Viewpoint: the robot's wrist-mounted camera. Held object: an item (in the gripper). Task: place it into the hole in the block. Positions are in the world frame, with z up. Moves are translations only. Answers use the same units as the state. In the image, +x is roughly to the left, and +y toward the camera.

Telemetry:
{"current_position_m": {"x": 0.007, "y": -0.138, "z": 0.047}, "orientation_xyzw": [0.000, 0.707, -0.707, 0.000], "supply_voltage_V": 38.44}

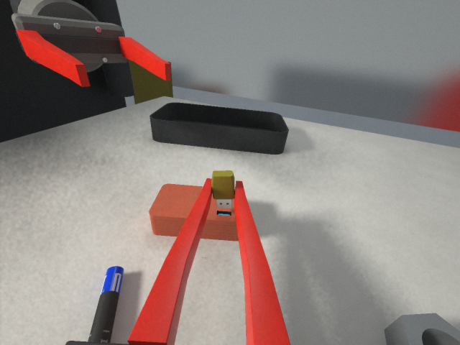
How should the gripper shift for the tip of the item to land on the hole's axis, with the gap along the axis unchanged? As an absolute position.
{"x": 0.007, "y": -0.138, "z": 0.047}
